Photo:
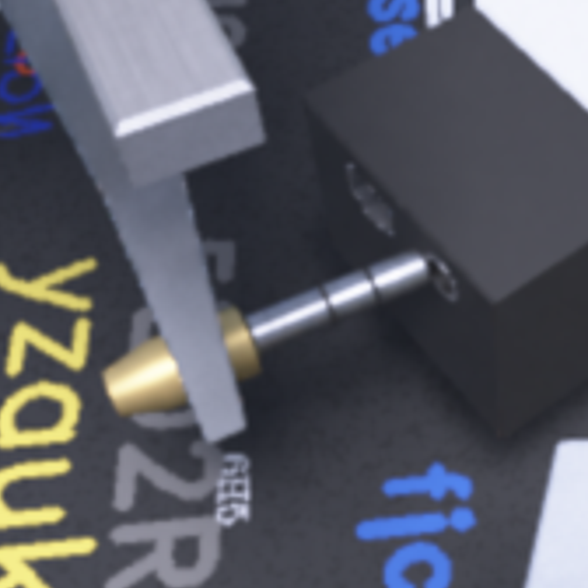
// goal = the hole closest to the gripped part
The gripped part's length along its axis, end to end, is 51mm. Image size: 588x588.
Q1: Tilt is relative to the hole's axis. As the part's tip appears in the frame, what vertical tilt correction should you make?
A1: Tip tilted up
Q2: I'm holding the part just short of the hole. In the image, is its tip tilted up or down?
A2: Down
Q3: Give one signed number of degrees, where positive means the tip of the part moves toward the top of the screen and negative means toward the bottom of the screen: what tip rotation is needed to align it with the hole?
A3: 10
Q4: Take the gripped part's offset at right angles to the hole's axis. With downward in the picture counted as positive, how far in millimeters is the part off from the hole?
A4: -2.9 mm
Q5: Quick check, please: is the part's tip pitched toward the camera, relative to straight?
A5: Yes
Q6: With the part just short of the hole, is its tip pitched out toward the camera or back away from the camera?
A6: Out toward the camera
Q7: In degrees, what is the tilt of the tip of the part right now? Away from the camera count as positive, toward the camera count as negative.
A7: -5°
